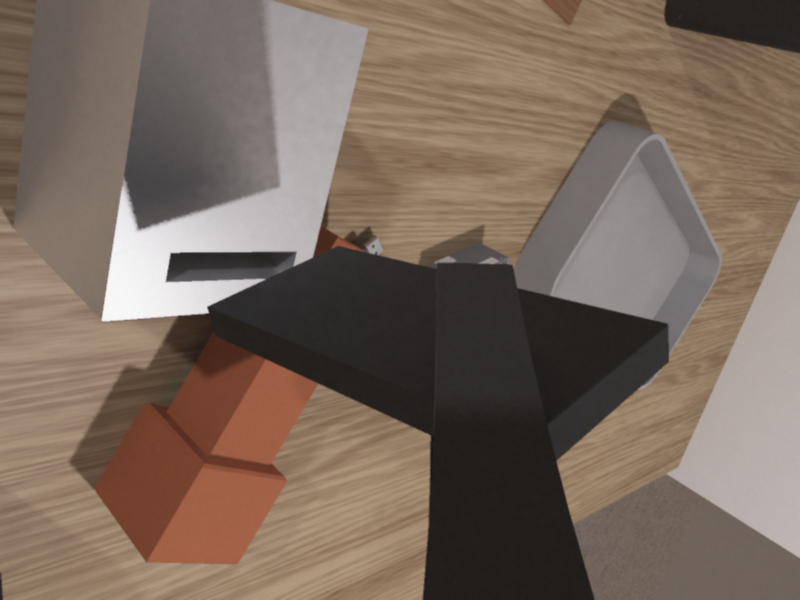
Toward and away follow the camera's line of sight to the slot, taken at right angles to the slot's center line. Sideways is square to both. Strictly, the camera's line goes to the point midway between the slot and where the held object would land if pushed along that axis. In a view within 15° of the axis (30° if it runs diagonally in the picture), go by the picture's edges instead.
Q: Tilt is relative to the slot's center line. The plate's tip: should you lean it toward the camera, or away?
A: toward
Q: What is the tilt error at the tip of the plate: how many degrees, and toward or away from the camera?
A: 9° away from the camera
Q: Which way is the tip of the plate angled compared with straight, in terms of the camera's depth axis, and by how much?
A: Away from the camera, 9°
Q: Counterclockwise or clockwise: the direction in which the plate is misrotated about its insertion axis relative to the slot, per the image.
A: counterclockwise
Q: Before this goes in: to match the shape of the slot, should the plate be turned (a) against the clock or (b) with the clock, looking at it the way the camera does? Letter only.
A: b
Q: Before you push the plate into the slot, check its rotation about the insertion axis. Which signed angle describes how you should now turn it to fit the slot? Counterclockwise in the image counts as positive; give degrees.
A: -21°
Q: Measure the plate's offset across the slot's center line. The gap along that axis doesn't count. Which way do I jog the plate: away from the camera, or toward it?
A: away
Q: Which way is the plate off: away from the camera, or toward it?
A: toward
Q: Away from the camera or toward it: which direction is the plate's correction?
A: Away from the camera.
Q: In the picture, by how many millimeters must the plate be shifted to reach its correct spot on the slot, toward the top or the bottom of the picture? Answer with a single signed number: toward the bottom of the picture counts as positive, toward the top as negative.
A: +1.7 mm
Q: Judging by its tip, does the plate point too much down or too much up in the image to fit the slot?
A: down
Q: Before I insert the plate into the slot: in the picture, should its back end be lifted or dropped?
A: Dropped
